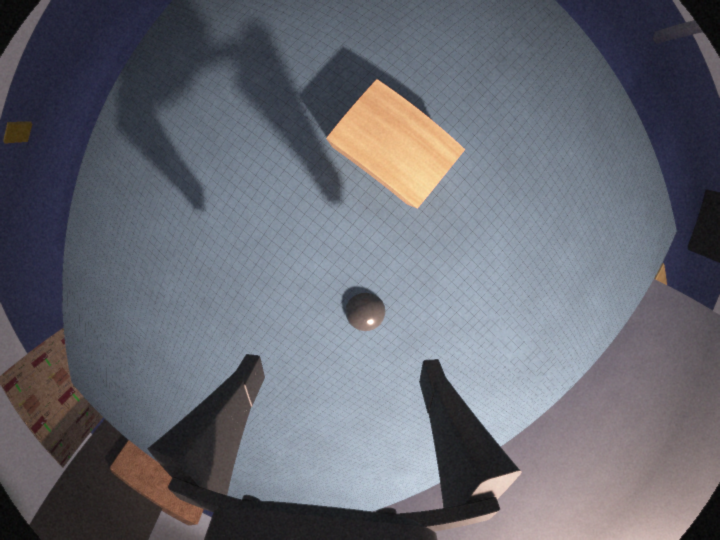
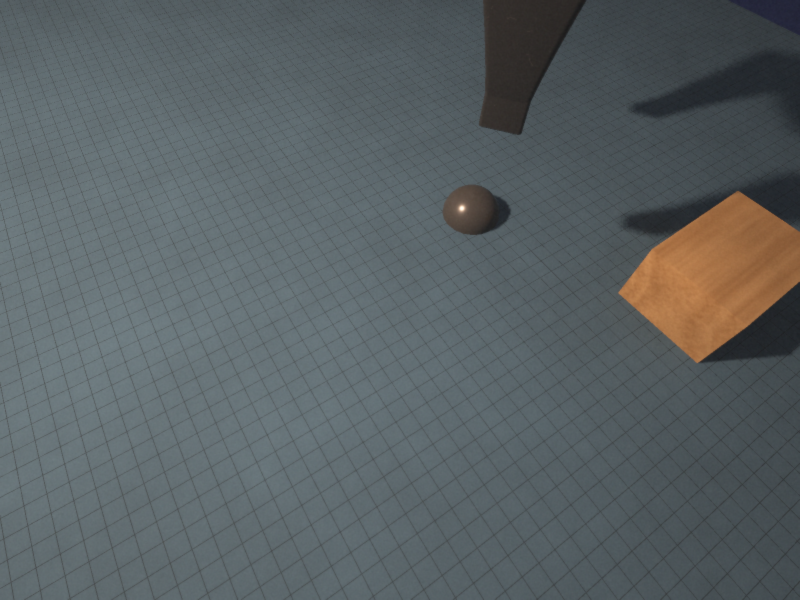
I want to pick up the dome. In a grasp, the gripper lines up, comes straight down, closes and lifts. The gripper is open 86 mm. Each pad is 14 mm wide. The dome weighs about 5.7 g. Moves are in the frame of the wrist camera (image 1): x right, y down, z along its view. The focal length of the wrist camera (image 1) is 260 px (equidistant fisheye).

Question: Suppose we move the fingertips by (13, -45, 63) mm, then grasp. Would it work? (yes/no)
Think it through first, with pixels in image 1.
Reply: Open fingertips: (306, 280) and (421, 282)
Their height above the table: 11 mm
Way in: clear.
Between the pads: nothing. They close 11 mm to the side of it.
Answer: no

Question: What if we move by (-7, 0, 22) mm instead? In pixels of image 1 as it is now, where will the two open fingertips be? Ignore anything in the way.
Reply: (264, 354) and (401, 358)

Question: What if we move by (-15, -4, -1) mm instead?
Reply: (238, 358) and (394, 366)

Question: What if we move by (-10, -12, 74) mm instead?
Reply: (282, 321) and (388, 323)

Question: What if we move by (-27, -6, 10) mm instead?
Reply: (227, 347) and (369, 356)

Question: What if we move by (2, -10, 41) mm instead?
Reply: (285, 333) and (410, 335)

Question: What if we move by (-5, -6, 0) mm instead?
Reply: (253, 355) and (411, 361)

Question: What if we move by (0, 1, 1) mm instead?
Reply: (264, 368) and (420, 373)

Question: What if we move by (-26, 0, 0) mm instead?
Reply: (222, 362) and (372, 373)
